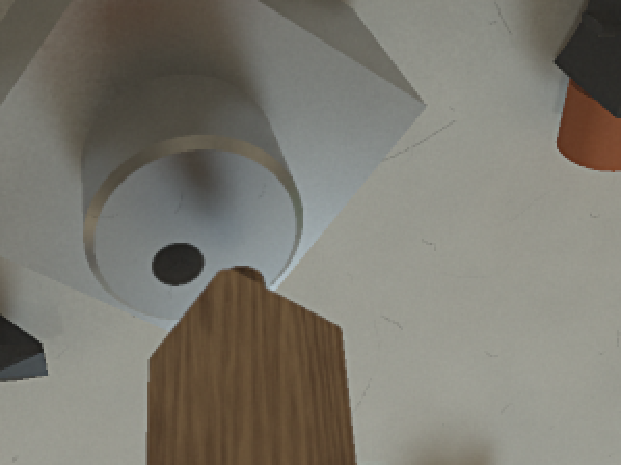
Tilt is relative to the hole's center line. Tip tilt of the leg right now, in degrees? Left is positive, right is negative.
-8°
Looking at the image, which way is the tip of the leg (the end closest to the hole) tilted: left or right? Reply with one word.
right
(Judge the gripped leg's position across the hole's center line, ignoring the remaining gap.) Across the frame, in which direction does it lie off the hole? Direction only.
right
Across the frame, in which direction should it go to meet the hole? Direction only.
left
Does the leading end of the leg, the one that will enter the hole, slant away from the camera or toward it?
away
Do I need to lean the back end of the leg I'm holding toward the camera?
No.
